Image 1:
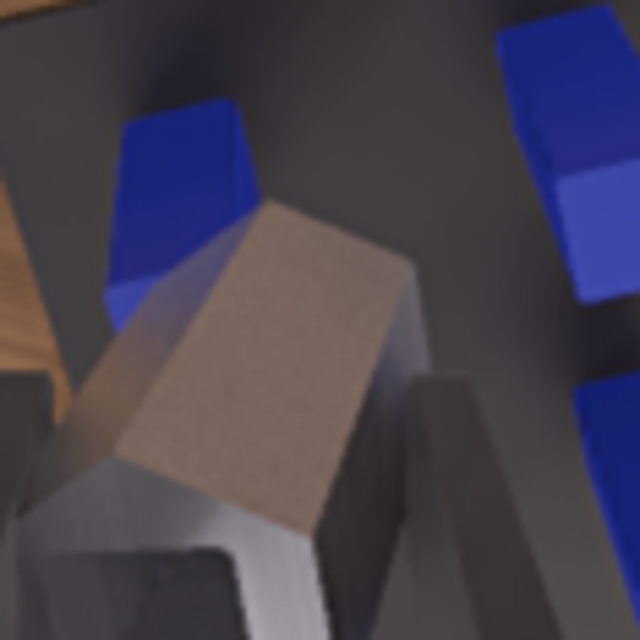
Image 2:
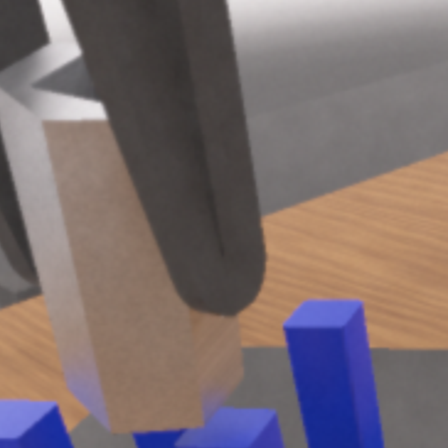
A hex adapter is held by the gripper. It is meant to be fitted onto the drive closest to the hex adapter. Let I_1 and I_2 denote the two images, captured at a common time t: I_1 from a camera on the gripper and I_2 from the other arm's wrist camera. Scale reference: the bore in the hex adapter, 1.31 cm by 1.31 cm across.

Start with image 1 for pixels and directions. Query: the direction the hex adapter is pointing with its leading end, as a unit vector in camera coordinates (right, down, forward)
[0.21, -0.32, 0.92]
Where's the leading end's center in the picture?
(294, 344)
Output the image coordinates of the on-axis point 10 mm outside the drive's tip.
(187, 389)
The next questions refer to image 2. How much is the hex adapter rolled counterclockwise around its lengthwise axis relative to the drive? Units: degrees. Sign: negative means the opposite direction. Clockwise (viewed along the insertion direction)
-3
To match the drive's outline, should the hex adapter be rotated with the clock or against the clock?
against
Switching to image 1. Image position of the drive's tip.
(188, 332)
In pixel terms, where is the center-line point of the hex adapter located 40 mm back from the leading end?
(177, 591)
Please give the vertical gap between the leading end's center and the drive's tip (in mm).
7.6 mm
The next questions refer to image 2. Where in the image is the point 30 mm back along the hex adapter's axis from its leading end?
(126, 203)
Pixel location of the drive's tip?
(226, 427)
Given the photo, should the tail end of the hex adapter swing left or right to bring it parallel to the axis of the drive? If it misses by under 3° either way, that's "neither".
left
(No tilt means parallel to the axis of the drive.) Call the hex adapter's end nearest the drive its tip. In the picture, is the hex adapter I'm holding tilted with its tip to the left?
Yes
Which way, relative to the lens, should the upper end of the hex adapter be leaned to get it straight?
Away from the lens
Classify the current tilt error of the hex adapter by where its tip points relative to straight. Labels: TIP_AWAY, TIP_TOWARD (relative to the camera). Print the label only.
TIP_AWAY
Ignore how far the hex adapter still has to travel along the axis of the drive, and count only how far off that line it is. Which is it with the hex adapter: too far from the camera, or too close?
Too far from the camera, 4.9 mm.
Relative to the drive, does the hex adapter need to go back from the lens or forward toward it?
Forward toward the lens, 4.9 mm.
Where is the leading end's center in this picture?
(157, 384)
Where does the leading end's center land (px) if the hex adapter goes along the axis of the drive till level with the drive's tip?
(170, 427)
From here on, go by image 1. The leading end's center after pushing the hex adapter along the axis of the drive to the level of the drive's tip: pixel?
(291, 302)
